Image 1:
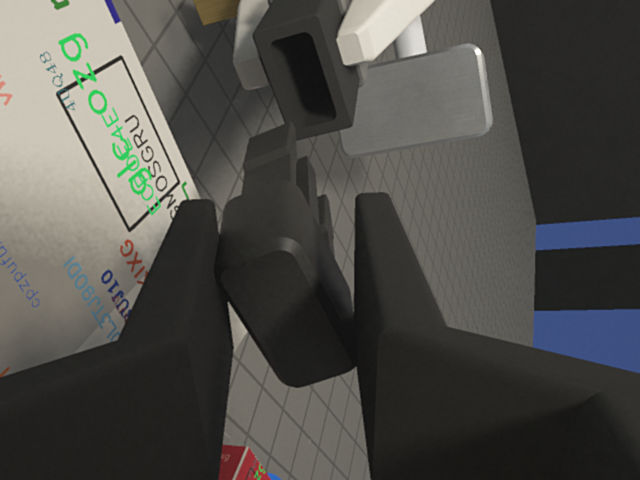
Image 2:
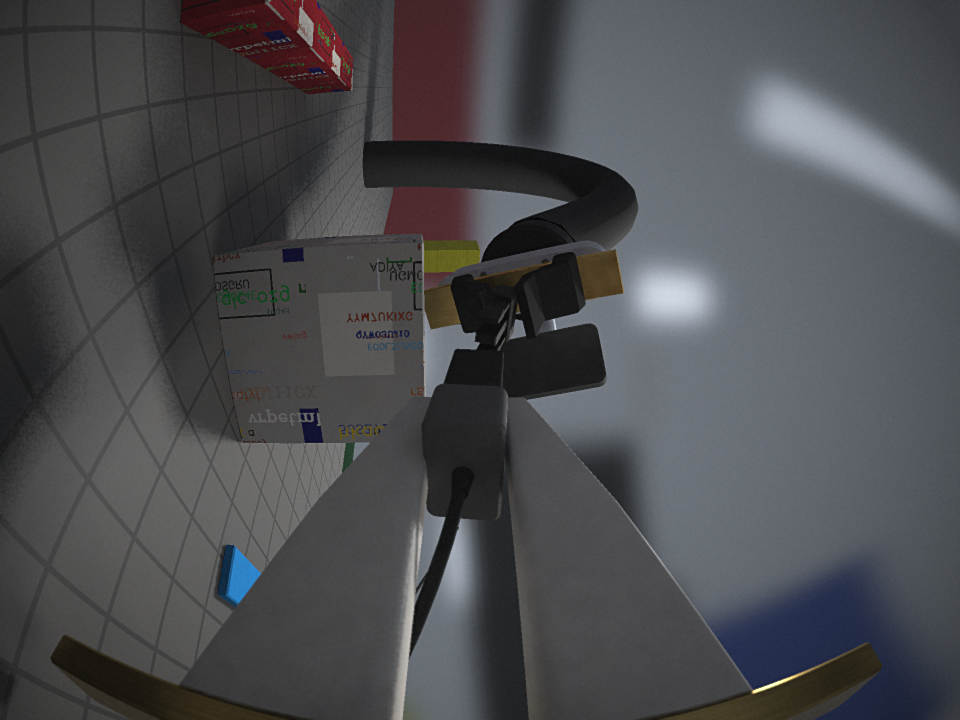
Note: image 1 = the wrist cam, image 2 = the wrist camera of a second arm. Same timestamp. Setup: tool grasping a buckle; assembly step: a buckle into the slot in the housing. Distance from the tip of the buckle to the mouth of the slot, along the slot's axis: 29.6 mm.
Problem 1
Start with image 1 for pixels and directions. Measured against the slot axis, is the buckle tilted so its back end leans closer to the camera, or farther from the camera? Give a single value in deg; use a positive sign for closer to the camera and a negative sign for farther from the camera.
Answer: 5

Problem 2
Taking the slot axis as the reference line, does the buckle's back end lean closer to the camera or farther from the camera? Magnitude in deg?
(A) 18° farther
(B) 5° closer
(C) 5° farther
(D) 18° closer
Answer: B

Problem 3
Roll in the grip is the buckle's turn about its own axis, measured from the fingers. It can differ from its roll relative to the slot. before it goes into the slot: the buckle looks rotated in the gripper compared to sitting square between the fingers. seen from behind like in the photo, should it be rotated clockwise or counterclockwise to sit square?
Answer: clockwise

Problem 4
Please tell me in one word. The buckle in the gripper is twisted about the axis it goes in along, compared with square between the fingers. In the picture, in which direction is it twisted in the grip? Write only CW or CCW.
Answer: CCW

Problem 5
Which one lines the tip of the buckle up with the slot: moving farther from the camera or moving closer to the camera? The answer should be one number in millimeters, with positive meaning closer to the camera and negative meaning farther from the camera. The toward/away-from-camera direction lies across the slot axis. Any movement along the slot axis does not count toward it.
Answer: 3.3

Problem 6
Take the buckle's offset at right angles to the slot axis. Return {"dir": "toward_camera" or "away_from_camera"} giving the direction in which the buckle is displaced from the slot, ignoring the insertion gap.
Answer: {"dir": "away_from_camera"}

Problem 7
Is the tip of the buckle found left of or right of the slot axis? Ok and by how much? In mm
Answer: Right, 2.5 mm

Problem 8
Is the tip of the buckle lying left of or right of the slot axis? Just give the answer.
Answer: Right

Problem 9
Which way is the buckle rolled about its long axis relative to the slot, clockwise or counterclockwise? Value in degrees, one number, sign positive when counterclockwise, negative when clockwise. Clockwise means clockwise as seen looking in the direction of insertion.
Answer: 5

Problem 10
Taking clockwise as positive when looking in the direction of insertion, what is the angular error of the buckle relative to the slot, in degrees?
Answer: -5°

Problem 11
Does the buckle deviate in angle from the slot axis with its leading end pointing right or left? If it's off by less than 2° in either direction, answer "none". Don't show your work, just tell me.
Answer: Left

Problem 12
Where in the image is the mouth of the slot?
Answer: (304, 82)

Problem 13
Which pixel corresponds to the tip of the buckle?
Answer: (290, 171)

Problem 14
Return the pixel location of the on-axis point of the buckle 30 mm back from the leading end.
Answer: (290, 277)

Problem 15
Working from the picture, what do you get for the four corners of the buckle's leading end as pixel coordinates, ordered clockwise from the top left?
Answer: (248, 138), (291, 120), (329, 201), (289, 217)

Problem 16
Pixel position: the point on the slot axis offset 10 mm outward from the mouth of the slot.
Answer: (297, 102)

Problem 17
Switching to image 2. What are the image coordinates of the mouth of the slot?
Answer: (478, 387)

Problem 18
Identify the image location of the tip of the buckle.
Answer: (485, 339)

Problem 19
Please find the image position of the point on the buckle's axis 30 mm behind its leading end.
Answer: (500, 315)

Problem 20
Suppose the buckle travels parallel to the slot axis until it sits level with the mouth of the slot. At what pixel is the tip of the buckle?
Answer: (479, 375)

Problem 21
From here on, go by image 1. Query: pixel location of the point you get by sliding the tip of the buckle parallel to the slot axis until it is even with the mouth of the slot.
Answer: (311, 100)

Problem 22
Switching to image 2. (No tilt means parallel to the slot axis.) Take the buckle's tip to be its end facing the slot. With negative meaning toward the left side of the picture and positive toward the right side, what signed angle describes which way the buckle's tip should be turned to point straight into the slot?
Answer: +9°

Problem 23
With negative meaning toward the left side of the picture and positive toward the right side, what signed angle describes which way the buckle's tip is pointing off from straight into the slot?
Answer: -9°
